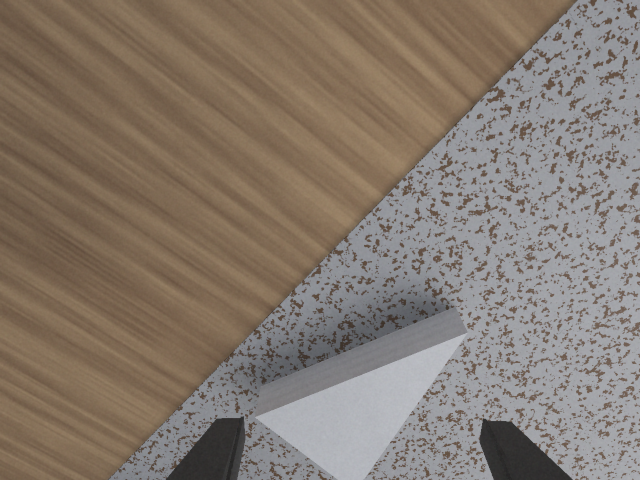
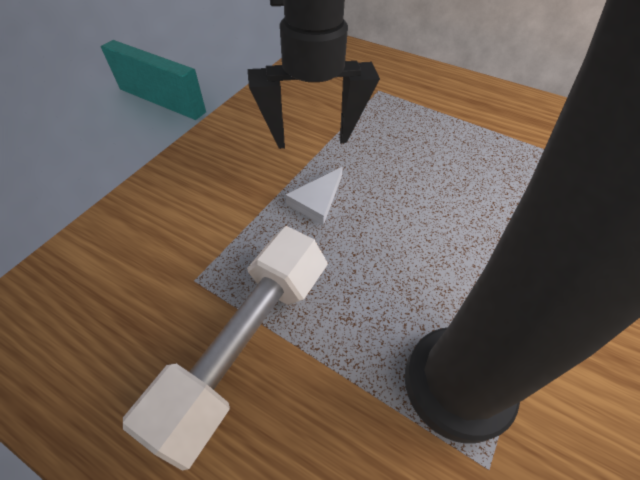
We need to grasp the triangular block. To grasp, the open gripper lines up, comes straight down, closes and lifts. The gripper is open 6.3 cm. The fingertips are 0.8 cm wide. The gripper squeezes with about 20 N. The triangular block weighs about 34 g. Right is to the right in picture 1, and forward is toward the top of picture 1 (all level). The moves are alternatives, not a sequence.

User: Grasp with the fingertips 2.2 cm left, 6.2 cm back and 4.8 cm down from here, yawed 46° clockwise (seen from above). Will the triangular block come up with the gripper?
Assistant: No

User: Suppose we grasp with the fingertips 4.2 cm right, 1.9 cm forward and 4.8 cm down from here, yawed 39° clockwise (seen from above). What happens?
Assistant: The fingers miss it, and close on air.

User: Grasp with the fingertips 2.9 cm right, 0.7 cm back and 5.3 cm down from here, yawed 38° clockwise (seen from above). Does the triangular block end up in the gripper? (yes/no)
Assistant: yes

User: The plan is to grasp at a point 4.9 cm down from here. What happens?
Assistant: A finger hits the triangular block on the way in.

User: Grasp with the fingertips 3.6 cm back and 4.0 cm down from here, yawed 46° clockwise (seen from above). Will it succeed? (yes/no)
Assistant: no

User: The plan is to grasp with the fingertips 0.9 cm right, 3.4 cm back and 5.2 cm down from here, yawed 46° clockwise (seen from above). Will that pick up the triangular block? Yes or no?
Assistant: Yes
